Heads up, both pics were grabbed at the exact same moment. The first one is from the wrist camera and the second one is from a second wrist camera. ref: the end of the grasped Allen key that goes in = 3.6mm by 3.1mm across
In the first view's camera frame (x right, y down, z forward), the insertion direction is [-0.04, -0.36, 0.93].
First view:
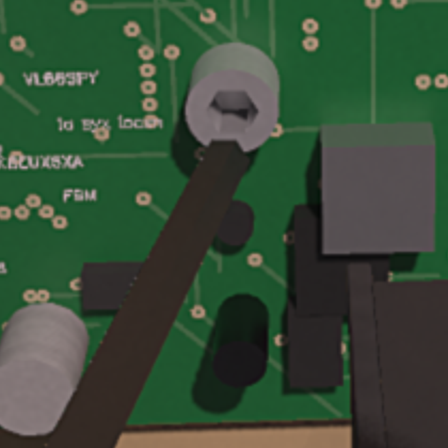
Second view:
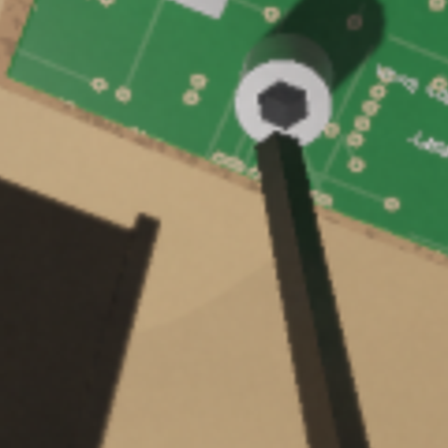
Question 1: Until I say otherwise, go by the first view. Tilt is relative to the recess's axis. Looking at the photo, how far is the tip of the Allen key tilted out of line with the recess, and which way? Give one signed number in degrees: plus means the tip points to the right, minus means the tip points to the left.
10.2°
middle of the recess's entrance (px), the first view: (232, 112)
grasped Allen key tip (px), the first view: (225, 158)
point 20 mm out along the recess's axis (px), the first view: (218, 246)
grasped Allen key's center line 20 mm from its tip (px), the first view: (148, 311)
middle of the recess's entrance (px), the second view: (283, 105)
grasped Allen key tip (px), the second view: (278, 151)
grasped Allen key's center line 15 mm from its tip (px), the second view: (303, 278)
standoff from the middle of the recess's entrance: 7.6 mm
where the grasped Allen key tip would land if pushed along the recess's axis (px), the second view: (285, 104)
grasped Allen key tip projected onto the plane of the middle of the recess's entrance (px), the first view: (230, 113)
